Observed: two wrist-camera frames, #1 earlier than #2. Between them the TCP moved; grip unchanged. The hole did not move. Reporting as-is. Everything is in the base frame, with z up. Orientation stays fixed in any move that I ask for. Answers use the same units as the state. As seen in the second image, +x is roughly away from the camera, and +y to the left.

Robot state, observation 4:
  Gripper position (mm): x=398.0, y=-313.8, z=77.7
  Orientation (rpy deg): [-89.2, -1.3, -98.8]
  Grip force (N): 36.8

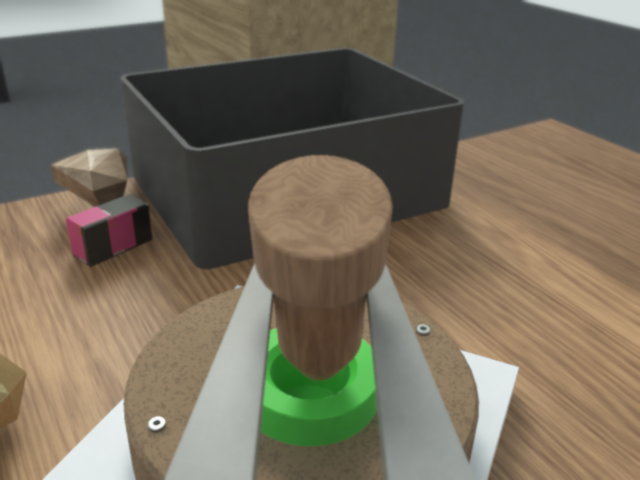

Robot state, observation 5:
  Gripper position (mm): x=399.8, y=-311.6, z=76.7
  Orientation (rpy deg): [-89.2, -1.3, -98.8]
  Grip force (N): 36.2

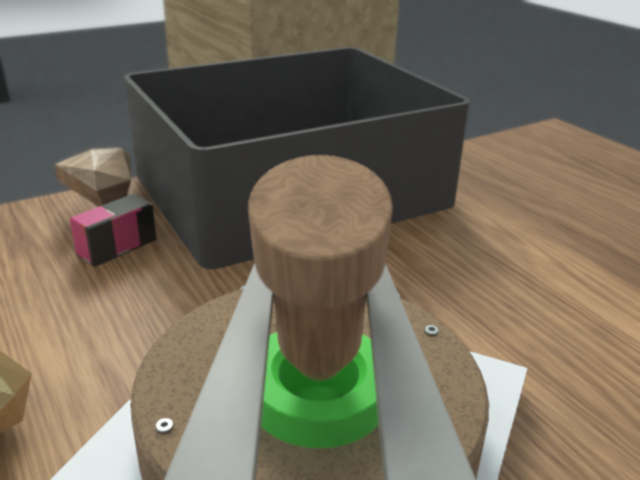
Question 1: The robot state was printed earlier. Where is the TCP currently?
x=399.8, y=-311.6, z=76.7
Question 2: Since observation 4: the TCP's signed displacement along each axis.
x=1.8, y=2.2, z=-1.0
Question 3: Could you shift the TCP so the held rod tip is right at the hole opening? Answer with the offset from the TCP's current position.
x=0.0, y=0.2, z=-2.1
